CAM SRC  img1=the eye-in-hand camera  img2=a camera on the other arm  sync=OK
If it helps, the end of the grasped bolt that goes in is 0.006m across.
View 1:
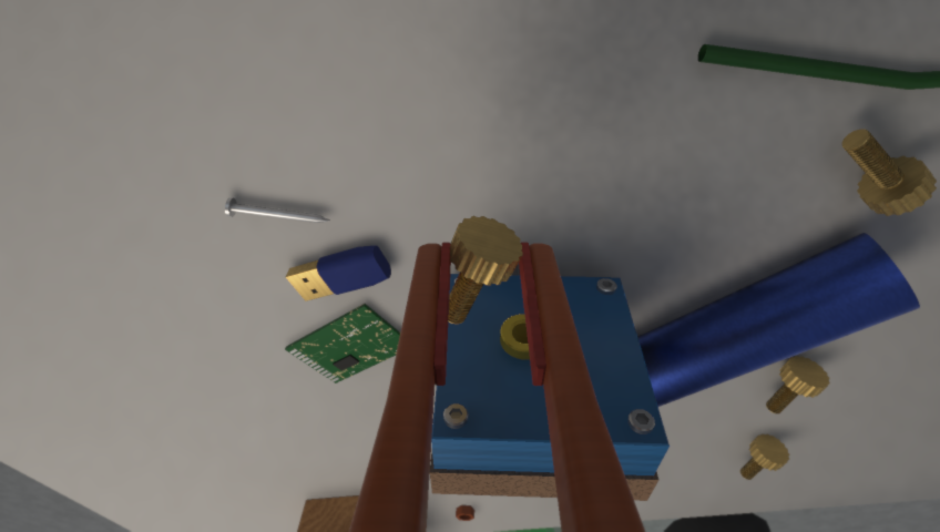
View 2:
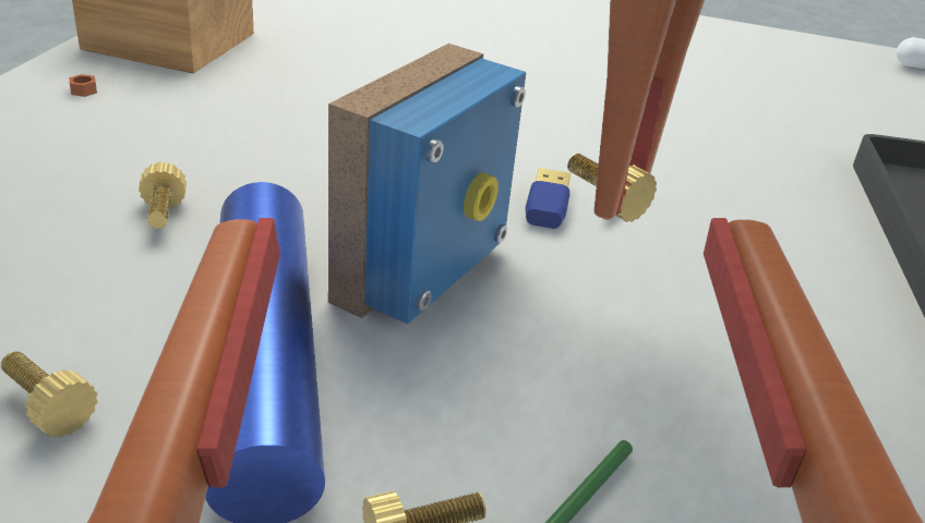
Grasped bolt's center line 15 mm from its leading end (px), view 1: (475, 270)
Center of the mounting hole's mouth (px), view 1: (525, 331)
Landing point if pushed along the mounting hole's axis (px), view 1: (455, 359)
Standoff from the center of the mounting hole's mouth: 16.9 mm
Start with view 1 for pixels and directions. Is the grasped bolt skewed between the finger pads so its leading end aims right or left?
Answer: Left
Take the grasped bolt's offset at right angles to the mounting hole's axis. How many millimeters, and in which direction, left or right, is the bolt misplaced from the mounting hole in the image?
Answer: 18.2 mm, left
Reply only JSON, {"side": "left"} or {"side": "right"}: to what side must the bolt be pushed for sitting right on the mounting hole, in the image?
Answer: {"side": "right"}
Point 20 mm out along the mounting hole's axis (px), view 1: (531, 277)
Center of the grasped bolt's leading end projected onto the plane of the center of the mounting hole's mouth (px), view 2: (522, 144)
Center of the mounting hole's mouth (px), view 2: (486, 199)
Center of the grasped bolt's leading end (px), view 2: (574, 162)
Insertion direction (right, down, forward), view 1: [0.00, 0.75, 0.66]
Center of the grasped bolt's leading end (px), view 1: (453, 314)
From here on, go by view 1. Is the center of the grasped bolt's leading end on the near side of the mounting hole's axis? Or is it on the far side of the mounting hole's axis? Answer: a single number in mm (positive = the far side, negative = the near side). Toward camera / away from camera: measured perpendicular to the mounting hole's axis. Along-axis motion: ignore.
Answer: -10.7
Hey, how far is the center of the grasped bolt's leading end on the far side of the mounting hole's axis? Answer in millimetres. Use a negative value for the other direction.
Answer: -10.7
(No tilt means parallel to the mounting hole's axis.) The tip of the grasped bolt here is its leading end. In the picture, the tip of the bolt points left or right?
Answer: left
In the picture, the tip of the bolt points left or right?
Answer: left
